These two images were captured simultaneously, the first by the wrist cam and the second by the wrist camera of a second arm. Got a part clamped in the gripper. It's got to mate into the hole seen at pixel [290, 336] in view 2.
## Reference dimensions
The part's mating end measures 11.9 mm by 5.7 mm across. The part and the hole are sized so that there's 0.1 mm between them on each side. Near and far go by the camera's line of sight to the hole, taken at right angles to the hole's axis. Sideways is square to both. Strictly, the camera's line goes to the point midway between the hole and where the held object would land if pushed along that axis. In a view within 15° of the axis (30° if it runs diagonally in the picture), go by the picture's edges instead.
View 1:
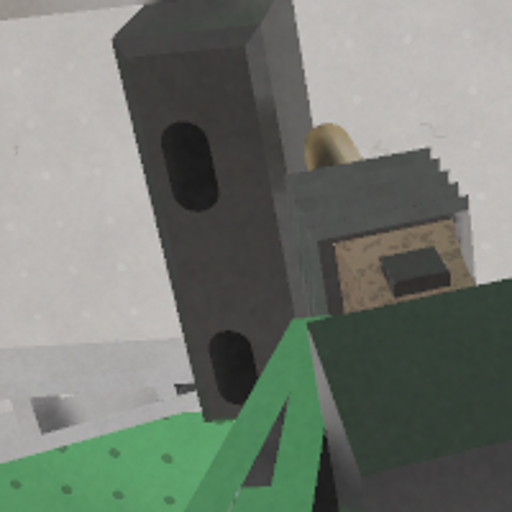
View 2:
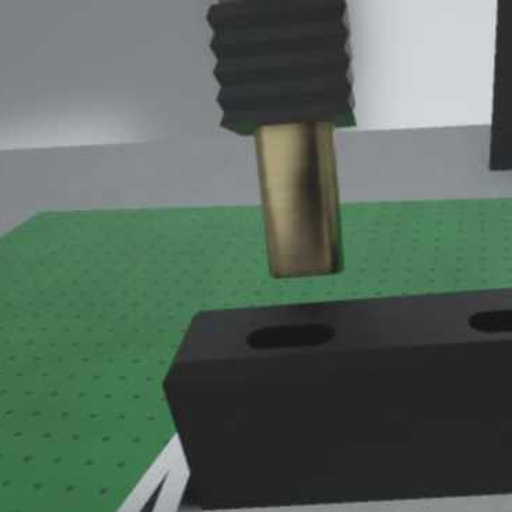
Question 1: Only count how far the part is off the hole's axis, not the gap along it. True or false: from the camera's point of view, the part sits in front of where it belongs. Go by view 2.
False
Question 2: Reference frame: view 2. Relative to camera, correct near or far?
Near
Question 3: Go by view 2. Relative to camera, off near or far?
Far
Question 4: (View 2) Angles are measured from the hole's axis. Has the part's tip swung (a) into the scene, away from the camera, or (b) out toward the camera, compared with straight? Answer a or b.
b
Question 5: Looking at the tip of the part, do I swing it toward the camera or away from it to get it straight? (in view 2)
Away
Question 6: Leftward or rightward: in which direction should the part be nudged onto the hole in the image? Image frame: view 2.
Leftward
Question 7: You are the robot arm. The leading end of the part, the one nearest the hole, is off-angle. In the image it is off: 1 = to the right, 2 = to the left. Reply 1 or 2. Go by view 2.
2
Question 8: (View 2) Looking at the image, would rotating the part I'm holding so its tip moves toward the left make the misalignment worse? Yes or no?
Yes
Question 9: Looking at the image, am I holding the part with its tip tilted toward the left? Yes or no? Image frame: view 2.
Yes
